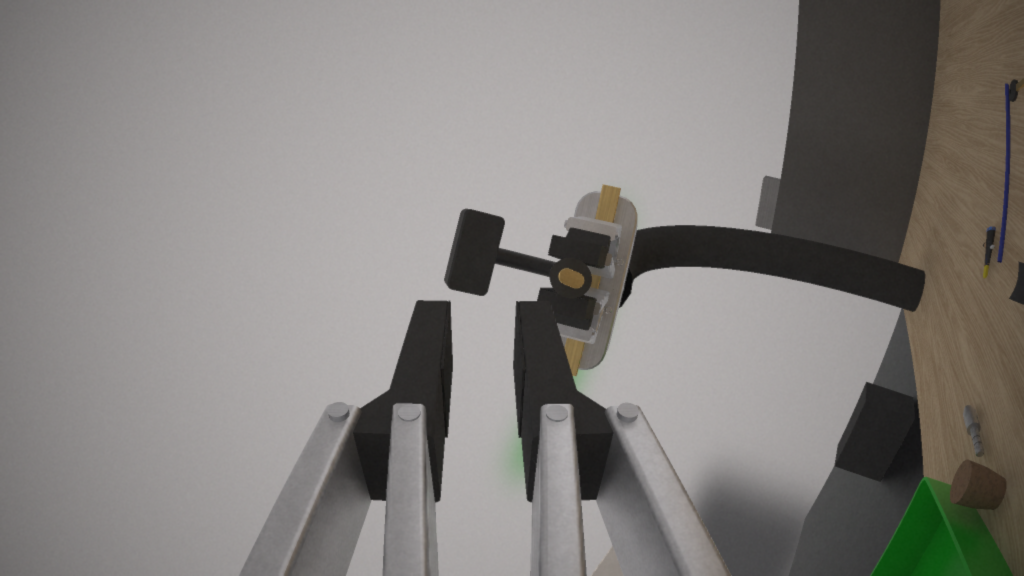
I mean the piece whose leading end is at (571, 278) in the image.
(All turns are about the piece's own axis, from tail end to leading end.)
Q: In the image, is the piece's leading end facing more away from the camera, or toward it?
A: Toward
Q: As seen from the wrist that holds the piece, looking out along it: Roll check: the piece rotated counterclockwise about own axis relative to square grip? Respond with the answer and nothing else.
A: Yes
